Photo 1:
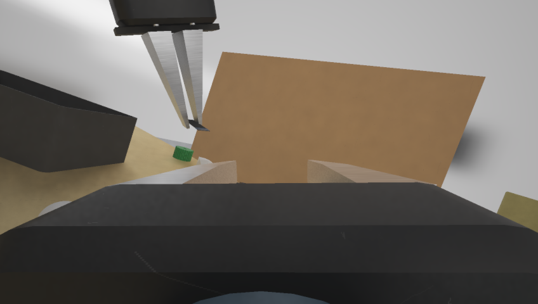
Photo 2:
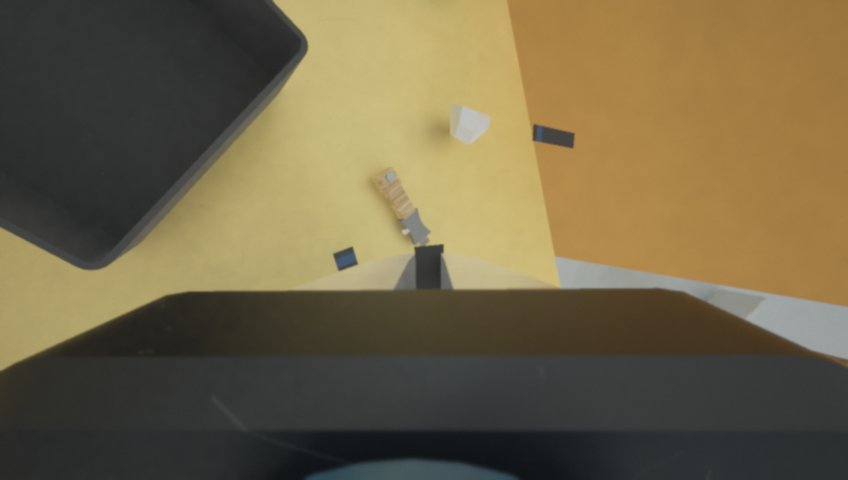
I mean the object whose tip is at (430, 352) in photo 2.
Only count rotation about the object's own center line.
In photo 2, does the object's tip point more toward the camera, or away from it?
away
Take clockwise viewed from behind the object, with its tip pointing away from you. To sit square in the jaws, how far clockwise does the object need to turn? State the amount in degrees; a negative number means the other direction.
20
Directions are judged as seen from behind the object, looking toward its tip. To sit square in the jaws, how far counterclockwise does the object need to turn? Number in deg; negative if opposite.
-20
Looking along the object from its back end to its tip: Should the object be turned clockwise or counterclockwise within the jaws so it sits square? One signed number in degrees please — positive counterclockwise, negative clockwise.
-20
